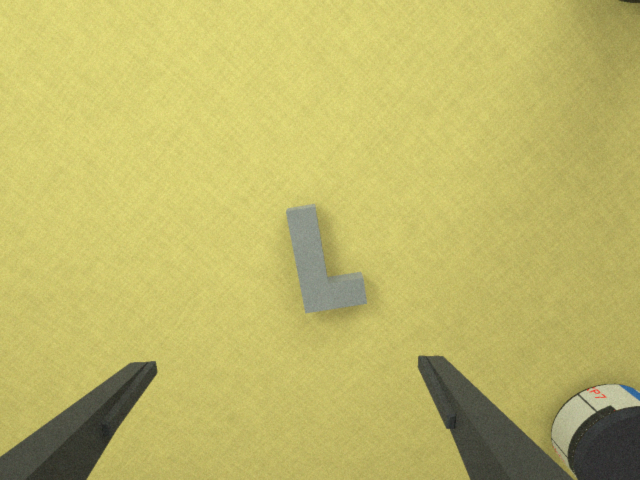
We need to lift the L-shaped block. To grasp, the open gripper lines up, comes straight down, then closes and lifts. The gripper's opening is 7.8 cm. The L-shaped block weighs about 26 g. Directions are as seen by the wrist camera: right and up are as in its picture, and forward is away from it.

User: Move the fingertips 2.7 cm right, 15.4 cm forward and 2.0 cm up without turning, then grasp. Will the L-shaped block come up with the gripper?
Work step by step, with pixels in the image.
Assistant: Open fingertips: [290, 264] and [396, 262]
Their height above the table: 0.4 cm
Way in: clear.
The fingers overlap it by 0.9 cm from their tips.
Width at the pads: 1.9 cm
Once gripped, the pads press on it head-on.
Weight: about 26 g
Center of mass: [319, 267], 0.5 cm horizontally from the middle of where it's gripped
The pads can hold that.
Answer: Yes.
